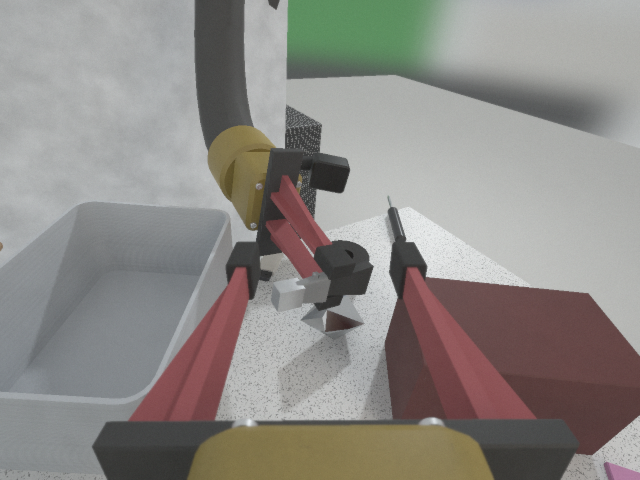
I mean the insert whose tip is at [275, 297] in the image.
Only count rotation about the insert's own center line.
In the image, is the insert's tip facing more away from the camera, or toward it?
Toward
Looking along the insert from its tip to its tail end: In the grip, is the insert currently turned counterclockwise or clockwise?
Counterclockwise
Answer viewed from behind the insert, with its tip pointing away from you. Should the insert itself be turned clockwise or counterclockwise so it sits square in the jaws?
Counterclockwise
